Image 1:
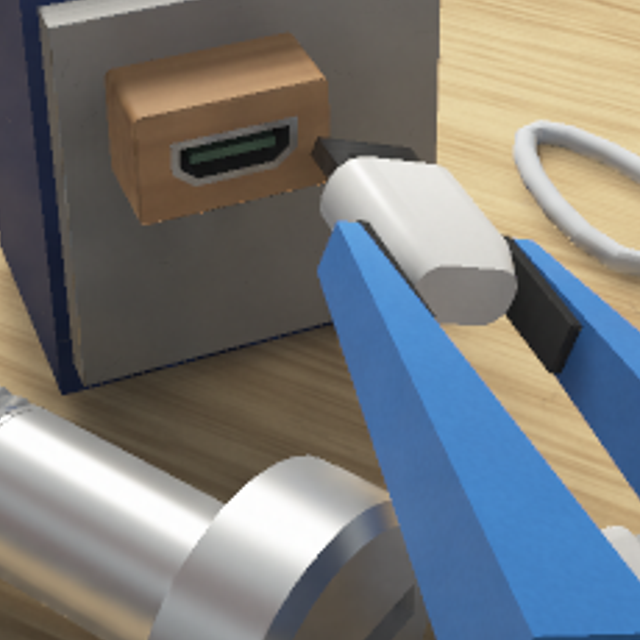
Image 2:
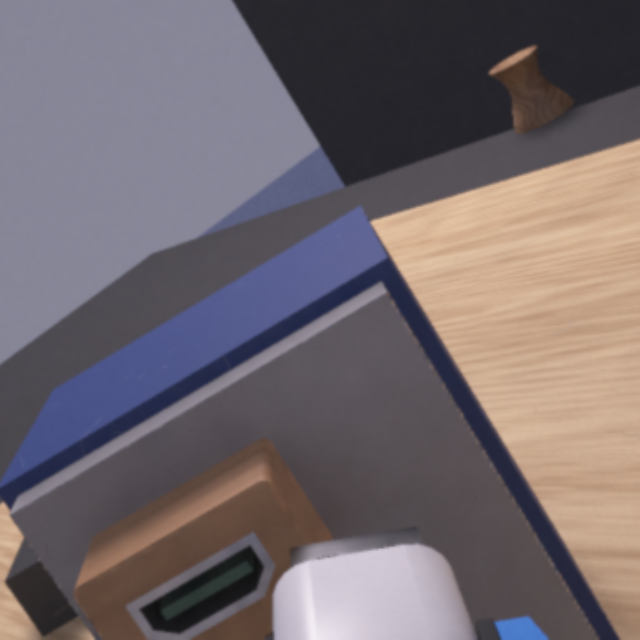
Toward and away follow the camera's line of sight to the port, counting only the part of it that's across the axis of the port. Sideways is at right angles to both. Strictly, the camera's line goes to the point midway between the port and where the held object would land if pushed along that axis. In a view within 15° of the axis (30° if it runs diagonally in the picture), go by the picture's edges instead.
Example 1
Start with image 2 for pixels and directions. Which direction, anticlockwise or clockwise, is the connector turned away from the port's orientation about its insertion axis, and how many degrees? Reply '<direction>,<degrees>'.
clockwise,22

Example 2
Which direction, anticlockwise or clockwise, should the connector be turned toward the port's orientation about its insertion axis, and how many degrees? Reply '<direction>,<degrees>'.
anticlockwise,22

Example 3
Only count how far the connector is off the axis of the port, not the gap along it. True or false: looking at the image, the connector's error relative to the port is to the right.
True

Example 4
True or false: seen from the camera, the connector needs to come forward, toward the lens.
False

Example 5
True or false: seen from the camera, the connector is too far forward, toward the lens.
True
